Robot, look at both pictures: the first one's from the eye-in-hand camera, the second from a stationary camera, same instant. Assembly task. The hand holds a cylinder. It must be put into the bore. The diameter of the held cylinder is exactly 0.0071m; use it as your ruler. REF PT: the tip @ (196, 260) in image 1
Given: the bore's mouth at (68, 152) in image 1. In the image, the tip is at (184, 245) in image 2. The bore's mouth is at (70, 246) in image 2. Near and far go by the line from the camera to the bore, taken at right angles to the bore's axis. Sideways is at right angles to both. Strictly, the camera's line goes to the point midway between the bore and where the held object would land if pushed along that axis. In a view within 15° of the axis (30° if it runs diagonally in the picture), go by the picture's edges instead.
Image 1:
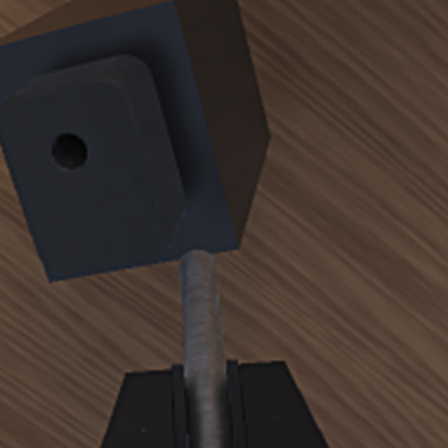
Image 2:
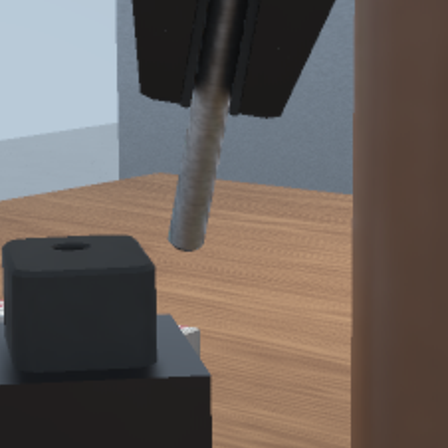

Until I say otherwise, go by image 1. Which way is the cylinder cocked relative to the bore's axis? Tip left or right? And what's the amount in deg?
left, 18 deg
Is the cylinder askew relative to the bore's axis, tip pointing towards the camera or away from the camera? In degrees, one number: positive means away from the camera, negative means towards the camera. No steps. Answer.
-7
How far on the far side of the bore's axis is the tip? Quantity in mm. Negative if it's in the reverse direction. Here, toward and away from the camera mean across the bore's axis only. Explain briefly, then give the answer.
Image 1: tip at (196, 260), bore at (68, 152)
Image 2: tip at (184, 245), bore at (70, 246)
Let g be the gap along the axis, d the offset away from image 1's camera, and s the offset to the right in image 1
s ≈ 32.5 mm
In image 1 it looks -1.4 mm out along the axis: 0.42 g + 0.89 d - 0.2 s = -1.4
In image 2 it looks -0.4 mm out along the axis: 0.98 g - 0.14 d - 0.12 s = -0.4
Solving: g = 4.1 mm, d = 3.8 mm
Answer: 3.8
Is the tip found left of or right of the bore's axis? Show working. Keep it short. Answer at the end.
Tip at (196, 260), bore at (68, 152)
Gap along the axis ≈ 3.9 mm
Pushed straight in, it lands at (200, 252)
Its miss has a component of 164.7 px right
Scale that way ≈ 5.07 px/mm
Offset = 164.7 / 5.07 = 32.5 mm
Answer: right
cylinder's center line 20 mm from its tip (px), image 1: (202, 332)
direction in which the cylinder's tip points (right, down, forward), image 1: [-0.05, -0.69, 0.72]
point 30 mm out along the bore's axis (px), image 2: (67, 102)
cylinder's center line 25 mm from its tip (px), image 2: (205, 129)
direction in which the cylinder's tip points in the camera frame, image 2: [-0.10, 0.86, 0.51]
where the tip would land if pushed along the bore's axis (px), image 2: (185, 265)
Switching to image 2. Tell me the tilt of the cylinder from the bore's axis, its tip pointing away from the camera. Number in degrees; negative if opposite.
17
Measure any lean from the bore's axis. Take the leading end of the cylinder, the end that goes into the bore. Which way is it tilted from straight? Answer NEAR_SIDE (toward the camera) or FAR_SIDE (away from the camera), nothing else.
FAR_SIDE
